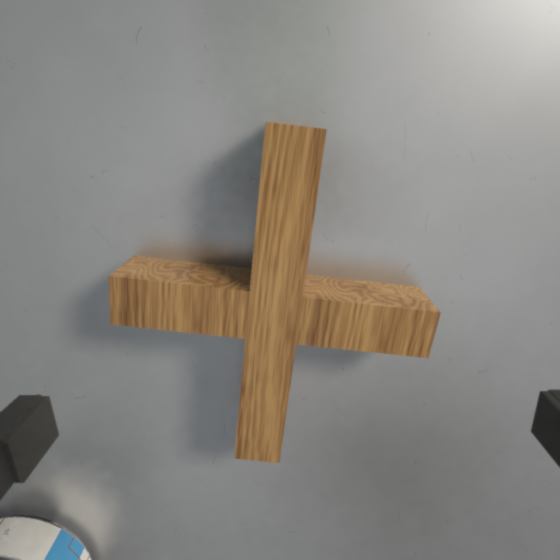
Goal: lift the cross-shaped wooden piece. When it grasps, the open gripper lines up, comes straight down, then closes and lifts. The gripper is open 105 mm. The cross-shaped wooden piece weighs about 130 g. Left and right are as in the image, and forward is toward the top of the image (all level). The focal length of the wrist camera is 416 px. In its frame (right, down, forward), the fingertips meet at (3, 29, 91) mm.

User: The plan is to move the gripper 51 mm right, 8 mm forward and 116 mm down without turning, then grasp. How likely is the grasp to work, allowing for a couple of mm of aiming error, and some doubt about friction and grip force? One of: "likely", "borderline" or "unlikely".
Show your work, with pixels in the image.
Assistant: Open fingertips: (286, 243) and (510, 239)
Their height above the table: 10 mm
Way in: a finger hits the cross-shaped wooden piece at (286, 266).
Answer: unlikely
